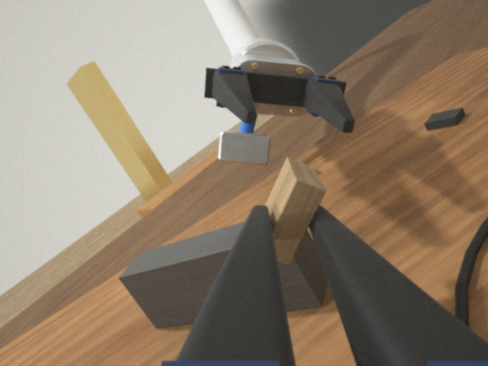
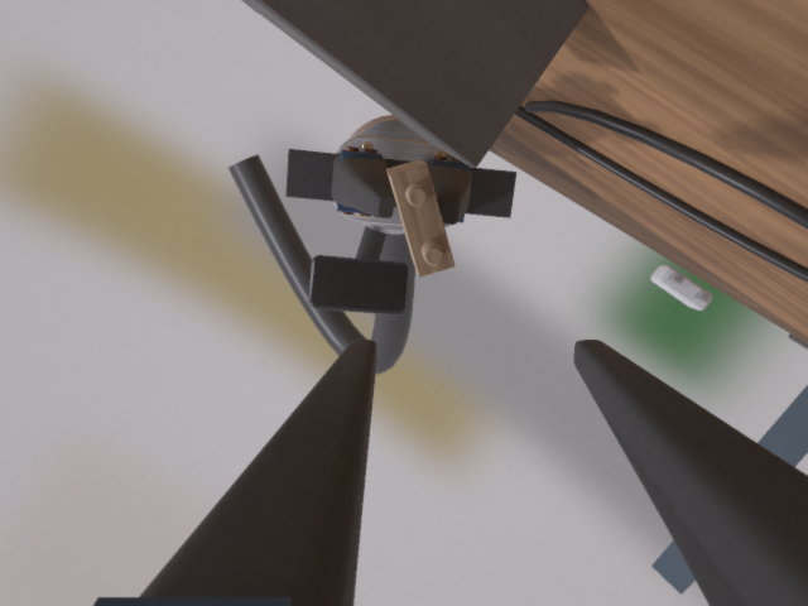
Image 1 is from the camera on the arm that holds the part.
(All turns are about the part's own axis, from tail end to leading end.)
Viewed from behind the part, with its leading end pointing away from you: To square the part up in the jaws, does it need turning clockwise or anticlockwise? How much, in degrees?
22° anticlockwise
